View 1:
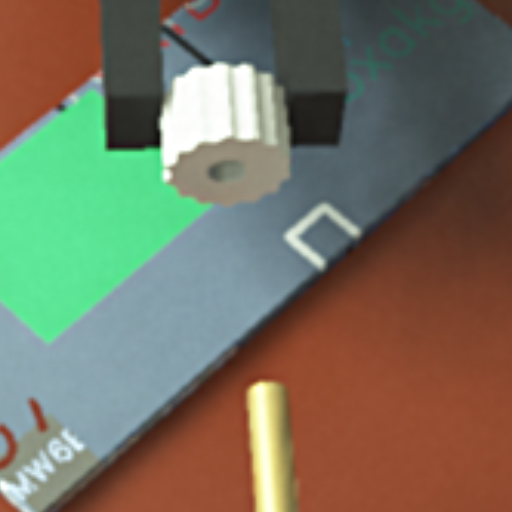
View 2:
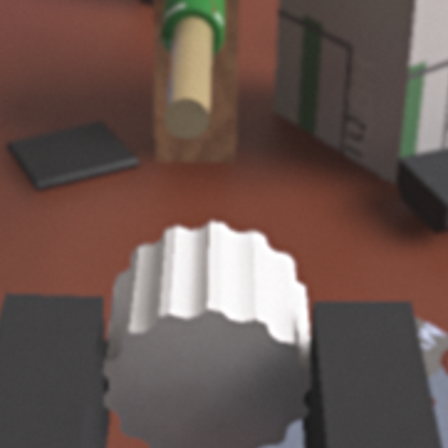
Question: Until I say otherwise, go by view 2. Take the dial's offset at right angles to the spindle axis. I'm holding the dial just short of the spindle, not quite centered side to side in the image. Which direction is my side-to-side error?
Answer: Rightward.
